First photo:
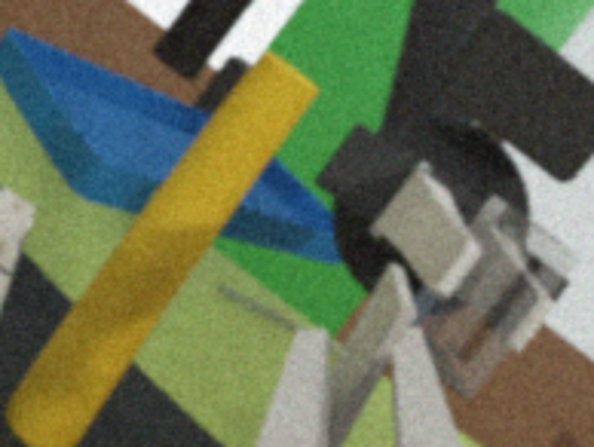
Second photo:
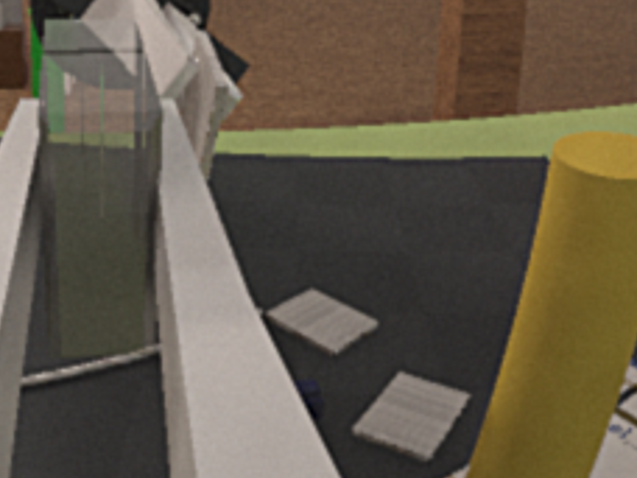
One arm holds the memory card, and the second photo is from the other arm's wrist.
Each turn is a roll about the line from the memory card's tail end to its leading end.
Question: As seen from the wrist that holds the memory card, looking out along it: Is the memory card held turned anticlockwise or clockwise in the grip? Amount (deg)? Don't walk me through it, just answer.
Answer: Clockwise, 30°
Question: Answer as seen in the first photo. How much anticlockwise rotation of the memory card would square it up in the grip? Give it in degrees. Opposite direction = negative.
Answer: 30
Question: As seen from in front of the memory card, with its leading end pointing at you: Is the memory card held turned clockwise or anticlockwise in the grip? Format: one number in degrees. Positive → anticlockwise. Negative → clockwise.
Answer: 30
